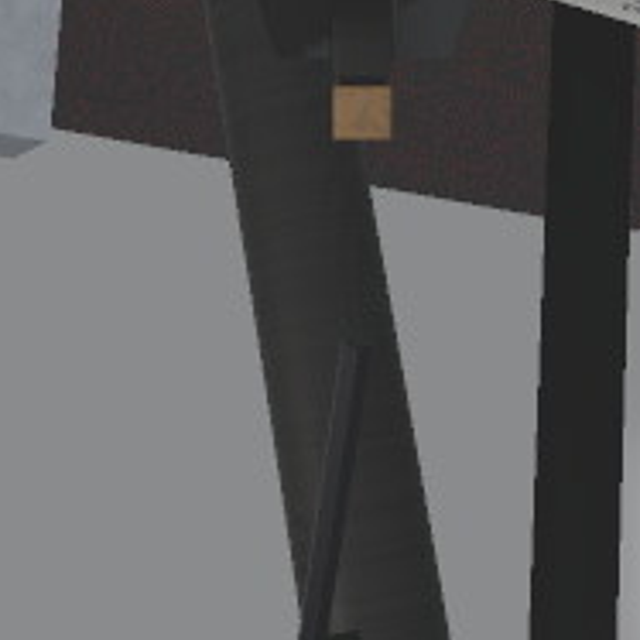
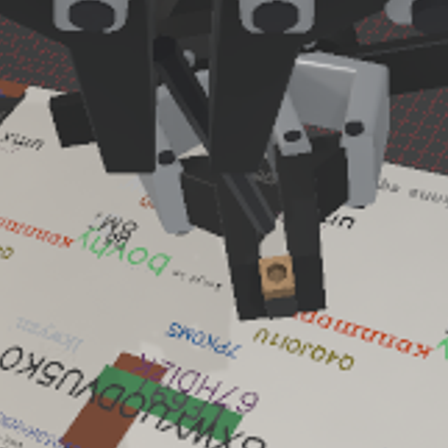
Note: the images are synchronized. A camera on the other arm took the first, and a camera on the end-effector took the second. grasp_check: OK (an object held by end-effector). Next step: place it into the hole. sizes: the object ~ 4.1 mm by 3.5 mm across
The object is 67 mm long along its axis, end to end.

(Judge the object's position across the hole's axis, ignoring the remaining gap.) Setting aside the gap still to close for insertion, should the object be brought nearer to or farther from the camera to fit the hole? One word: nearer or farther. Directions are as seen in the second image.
nearer
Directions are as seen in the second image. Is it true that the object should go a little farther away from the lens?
No
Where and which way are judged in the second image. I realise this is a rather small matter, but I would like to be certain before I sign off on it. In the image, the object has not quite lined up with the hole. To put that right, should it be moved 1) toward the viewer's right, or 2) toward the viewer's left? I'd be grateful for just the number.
1
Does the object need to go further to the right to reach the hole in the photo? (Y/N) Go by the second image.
Y
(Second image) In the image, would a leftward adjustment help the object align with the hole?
No
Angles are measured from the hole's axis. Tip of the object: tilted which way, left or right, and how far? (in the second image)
8° to the right
